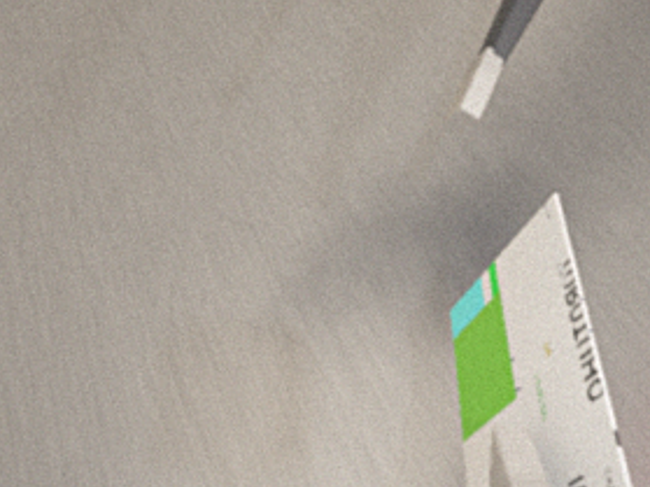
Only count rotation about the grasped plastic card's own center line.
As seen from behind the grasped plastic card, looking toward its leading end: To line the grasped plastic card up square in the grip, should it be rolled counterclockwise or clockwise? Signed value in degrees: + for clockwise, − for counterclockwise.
-24
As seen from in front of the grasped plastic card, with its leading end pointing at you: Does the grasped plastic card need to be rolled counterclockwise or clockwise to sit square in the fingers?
Clockwise
